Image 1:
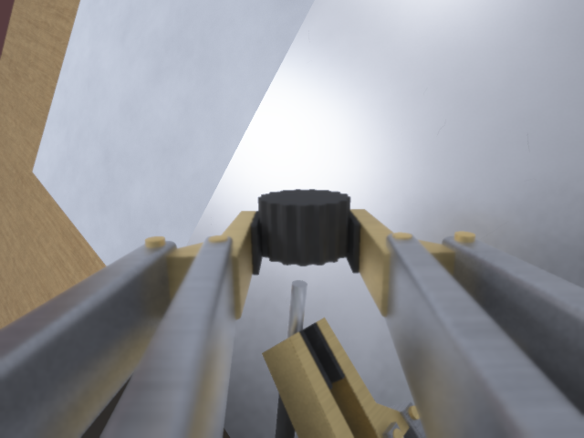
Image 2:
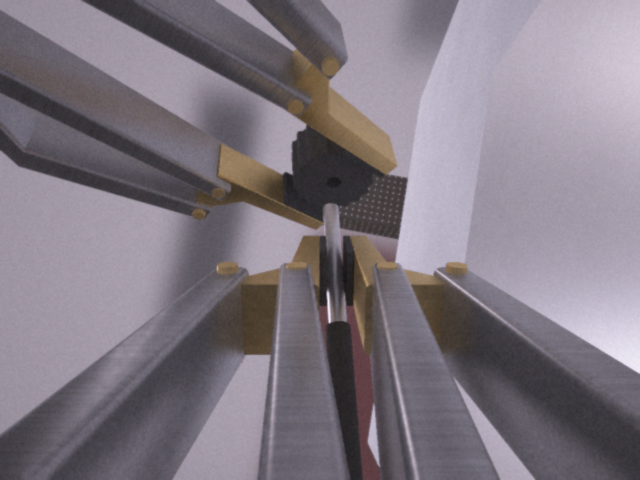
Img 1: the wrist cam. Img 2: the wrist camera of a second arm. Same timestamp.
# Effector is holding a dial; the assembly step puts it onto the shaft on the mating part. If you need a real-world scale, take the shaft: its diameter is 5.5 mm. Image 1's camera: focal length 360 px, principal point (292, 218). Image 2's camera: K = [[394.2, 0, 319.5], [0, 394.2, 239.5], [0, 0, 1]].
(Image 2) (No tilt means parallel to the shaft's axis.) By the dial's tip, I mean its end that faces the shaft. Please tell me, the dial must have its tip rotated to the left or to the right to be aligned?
To the left.

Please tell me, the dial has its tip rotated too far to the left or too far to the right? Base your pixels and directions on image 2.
Too far to the right.

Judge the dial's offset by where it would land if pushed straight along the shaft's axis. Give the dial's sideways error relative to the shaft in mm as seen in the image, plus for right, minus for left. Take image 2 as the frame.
+2 mm

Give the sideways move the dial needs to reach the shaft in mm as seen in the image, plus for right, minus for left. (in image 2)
-2 mm

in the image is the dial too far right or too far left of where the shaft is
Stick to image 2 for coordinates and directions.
too far right

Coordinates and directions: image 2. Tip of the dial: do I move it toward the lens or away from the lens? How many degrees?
Away from the lens, 5°

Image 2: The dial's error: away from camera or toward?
Away from the camera.

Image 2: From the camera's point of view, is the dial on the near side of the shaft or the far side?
The far side.
